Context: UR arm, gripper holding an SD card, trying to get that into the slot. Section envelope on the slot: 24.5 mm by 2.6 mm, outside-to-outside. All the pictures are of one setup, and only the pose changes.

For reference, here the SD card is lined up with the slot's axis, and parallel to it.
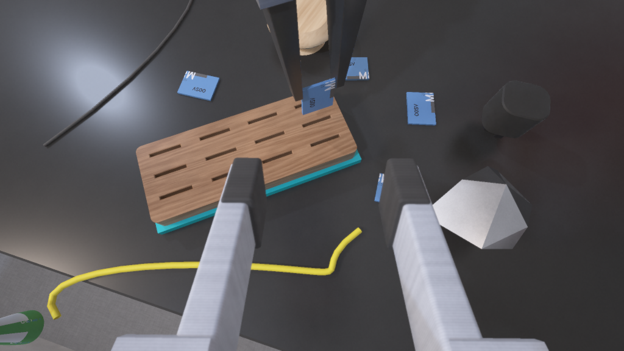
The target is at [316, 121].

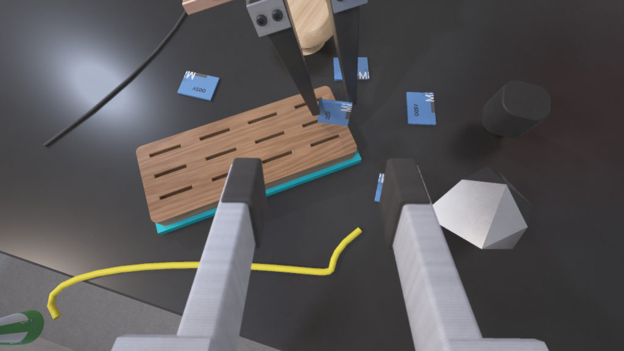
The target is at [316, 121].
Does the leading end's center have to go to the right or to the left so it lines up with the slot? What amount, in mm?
Left, 12.7 mm
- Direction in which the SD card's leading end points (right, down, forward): [0.00, 0.32, 0.95]

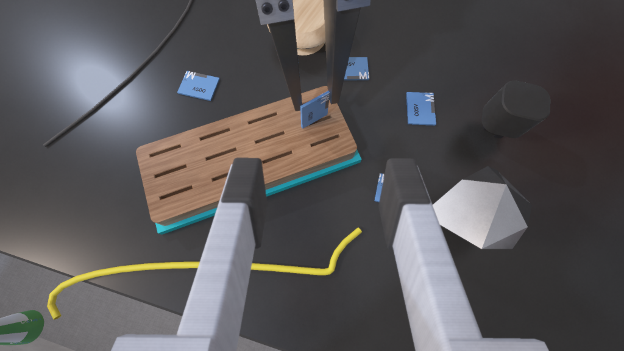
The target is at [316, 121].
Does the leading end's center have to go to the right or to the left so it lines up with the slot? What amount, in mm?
Right, 2.1 mm
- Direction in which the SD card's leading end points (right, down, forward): [-0.01, 0.32, 0.95]

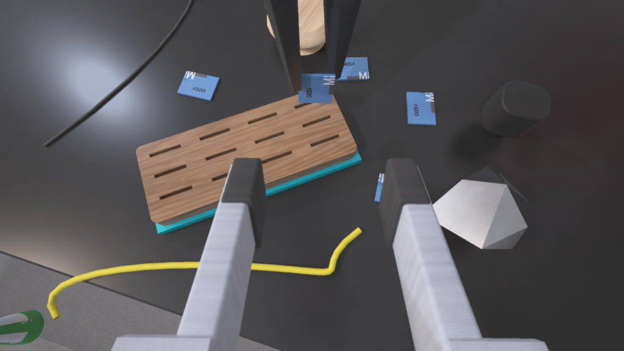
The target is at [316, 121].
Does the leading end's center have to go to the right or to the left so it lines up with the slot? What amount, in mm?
Right, 1.8 mm
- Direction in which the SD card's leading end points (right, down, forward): [-0.02, 0.32, 0.95]
